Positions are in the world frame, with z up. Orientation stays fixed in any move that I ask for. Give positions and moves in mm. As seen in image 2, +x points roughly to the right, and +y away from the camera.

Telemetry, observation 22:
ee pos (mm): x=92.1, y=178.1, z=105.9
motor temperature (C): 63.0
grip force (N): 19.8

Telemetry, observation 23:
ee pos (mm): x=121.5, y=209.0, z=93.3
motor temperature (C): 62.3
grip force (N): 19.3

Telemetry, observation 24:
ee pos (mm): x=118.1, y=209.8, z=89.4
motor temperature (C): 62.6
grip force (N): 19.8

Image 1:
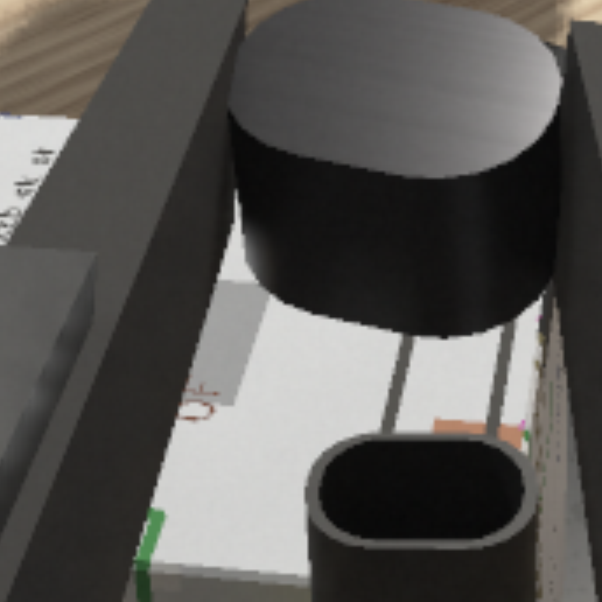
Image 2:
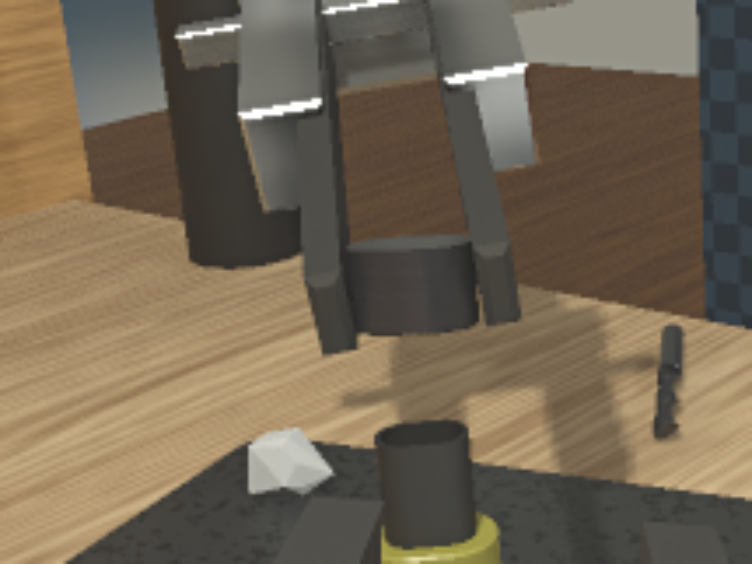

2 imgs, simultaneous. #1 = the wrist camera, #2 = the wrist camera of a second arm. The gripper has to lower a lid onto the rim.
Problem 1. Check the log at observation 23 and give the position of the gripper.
x=121.5, y=209.0, z=93.3
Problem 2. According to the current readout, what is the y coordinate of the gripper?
209.8 mm
